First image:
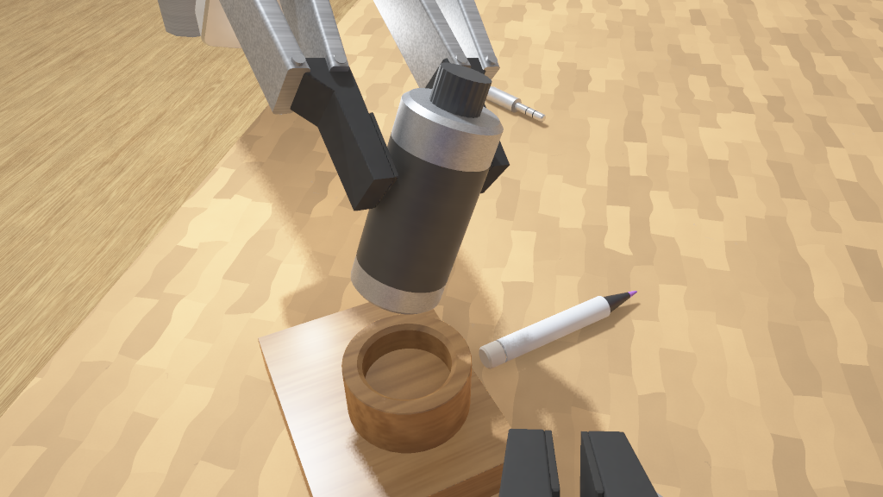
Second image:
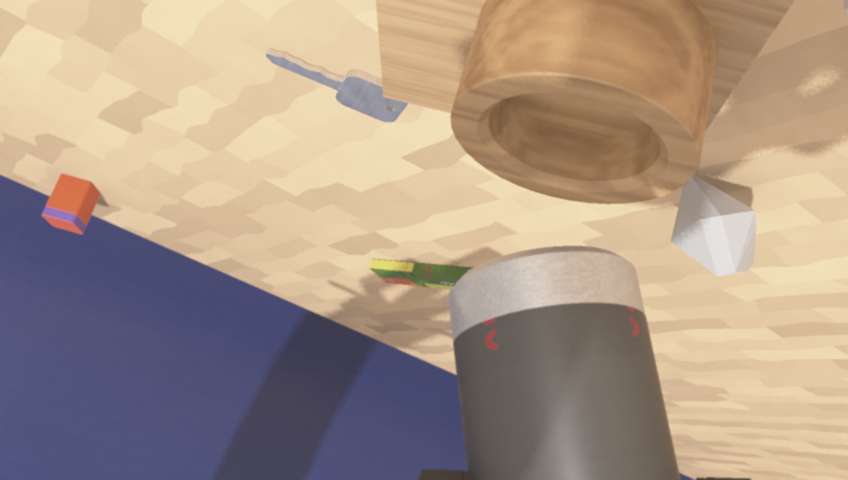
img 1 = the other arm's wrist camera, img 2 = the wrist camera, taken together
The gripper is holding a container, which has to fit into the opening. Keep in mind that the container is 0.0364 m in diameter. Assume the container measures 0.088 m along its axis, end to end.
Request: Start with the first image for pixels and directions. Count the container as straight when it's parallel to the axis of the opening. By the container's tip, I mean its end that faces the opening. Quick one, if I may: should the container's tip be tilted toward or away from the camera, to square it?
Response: Away

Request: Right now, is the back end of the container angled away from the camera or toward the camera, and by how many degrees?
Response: Away from the camera, 10 degrees

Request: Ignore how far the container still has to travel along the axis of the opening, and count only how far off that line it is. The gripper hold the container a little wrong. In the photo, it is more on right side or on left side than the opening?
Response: Left side

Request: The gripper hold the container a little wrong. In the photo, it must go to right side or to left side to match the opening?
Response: Right side

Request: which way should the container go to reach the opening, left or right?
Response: right

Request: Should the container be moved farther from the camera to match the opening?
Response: No

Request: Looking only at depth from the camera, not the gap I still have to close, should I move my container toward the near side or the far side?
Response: Toward the near side.

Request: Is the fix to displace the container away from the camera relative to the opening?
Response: No

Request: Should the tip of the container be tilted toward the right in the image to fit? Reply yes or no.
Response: yes

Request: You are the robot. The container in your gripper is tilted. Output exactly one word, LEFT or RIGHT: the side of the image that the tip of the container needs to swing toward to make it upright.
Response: RIGHT

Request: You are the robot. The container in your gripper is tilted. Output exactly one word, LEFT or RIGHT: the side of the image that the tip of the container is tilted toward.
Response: LEFT
